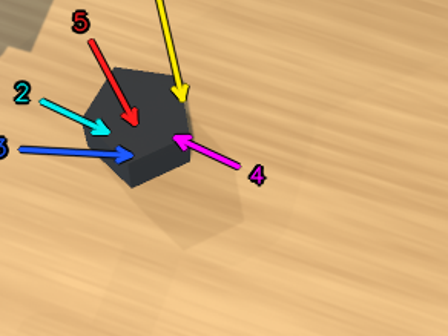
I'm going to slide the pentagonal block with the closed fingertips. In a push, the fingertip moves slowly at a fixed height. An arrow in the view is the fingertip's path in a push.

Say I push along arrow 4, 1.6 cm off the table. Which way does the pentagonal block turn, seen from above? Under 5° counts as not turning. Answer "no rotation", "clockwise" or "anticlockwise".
no rotation

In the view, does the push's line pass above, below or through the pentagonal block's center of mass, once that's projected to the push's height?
Through it

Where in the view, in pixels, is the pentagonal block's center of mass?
[140, 125]

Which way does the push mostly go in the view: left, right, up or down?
left

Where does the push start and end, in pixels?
From [237, 166] to [176, 137]
